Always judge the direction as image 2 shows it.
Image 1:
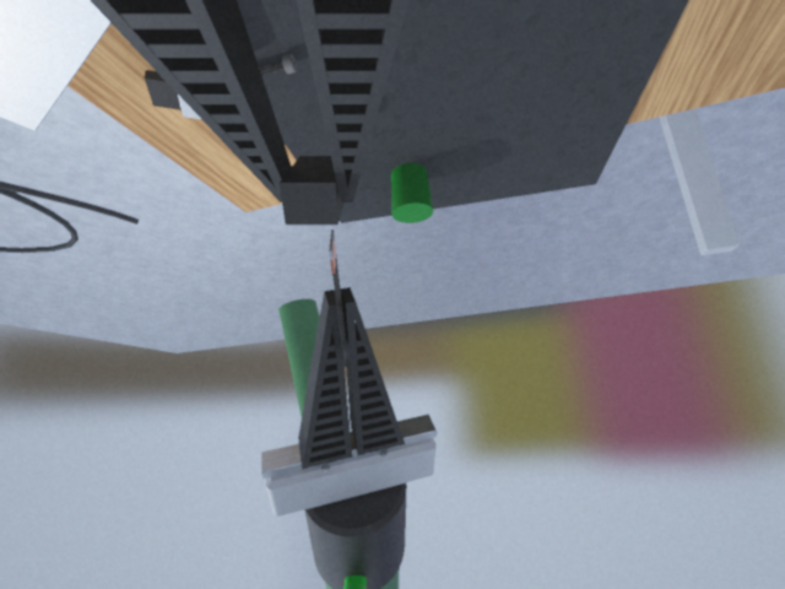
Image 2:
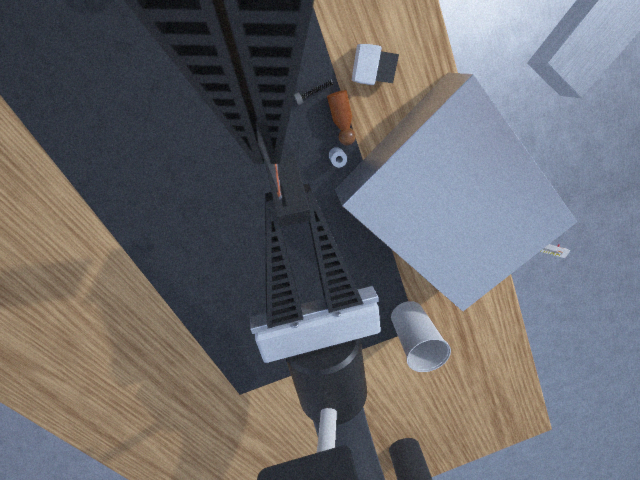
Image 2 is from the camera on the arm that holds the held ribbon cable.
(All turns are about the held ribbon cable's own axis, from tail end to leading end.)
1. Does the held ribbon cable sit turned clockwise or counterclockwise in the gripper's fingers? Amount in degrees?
Counterclockwise, 10°
